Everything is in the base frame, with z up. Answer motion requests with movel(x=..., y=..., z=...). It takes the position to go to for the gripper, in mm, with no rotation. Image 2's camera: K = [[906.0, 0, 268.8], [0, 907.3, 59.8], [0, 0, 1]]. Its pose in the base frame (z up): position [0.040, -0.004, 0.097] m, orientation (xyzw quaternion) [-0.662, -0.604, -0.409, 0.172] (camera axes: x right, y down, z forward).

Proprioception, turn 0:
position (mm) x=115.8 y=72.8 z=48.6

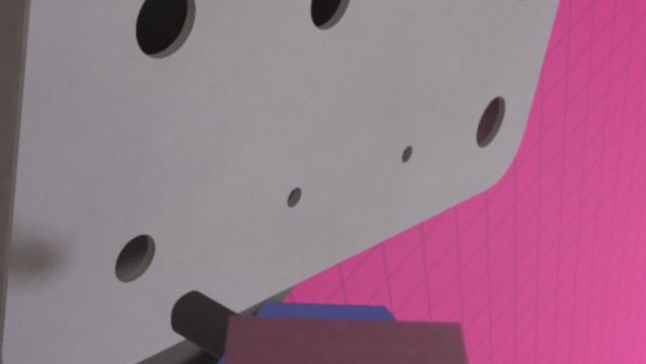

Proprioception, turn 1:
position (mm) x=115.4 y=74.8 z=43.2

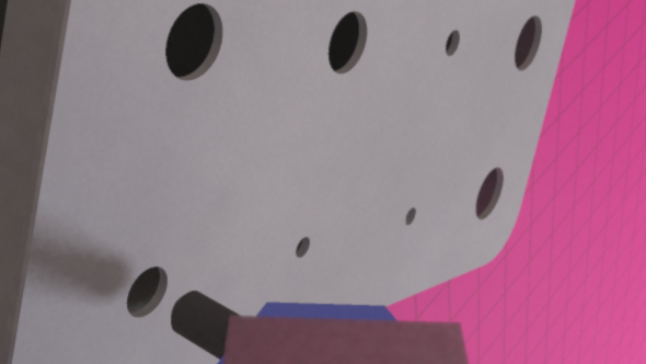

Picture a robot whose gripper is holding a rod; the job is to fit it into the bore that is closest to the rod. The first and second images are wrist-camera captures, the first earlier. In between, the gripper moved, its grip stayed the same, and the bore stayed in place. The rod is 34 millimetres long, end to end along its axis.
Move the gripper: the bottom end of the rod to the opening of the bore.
movel(x=115.0, y=73.6, z=37.4)

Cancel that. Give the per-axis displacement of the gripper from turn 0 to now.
x=-0.4 y=2.0 z=-5.4
